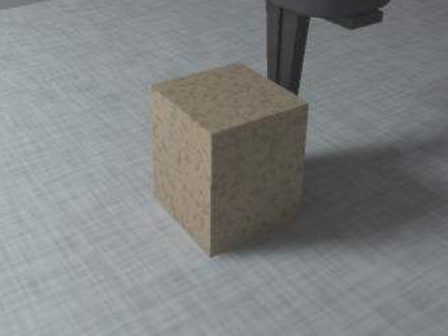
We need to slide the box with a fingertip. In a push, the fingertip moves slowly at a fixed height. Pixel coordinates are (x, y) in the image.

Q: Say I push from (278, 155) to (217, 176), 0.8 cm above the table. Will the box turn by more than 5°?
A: Yes.

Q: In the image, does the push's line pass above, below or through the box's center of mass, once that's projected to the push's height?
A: Above it

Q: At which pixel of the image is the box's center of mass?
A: (225, 153)

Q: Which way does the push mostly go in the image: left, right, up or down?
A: left
